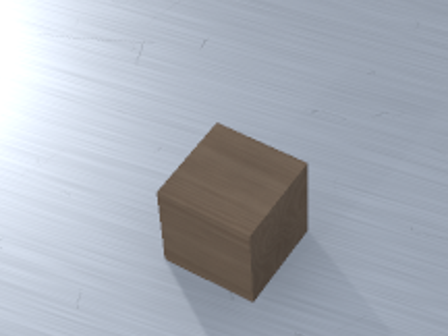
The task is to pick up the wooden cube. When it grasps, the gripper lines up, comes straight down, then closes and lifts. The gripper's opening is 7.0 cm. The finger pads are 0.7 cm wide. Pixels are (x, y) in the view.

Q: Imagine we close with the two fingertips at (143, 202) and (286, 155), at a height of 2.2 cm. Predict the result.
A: It slips out as the fingers close.
